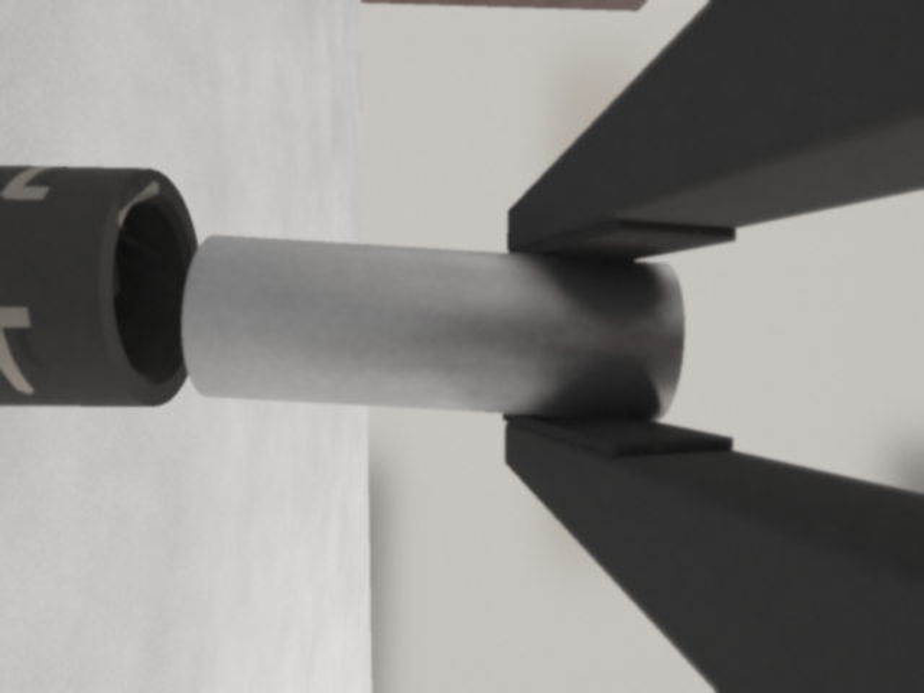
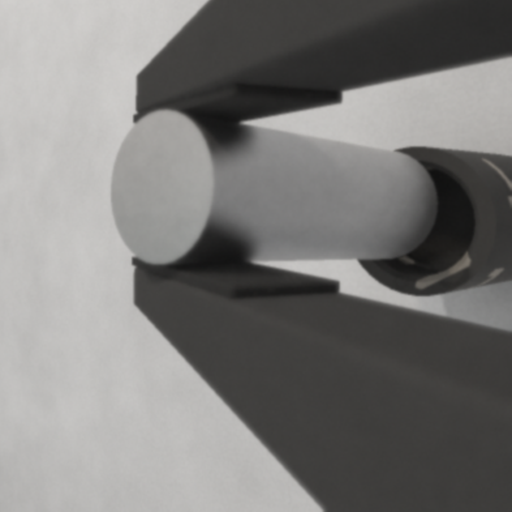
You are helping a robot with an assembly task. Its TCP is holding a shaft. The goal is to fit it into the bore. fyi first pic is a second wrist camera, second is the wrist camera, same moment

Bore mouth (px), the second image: [412, 221]
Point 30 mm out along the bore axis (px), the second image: [307, 225]
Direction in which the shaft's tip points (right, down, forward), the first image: [-1.00, -0.06, -0.03]
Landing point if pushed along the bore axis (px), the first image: [171, 315]
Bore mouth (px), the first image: [160, 289]
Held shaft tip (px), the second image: [381, 204]

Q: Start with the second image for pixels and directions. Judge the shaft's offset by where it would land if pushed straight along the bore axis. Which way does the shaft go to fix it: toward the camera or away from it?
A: Toward the camera, 2.8 mm.

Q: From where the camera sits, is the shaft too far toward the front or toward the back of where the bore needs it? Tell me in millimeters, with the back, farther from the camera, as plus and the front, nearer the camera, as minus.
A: +2.8 mm
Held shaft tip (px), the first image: [214, 316]

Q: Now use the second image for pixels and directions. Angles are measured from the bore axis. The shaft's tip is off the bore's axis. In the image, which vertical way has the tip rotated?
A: Down

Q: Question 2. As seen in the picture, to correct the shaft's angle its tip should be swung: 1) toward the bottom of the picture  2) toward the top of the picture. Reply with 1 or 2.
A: 2

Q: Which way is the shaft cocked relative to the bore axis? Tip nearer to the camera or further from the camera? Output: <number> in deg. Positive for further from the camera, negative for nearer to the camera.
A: 0.5

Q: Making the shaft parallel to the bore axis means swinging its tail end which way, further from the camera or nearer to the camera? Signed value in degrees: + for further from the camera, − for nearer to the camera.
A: 0.5
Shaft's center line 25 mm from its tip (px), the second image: [291, 197]
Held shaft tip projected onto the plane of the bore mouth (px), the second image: [396, 204]
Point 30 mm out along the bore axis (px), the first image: [432, 292]
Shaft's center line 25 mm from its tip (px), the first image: [431, 328]
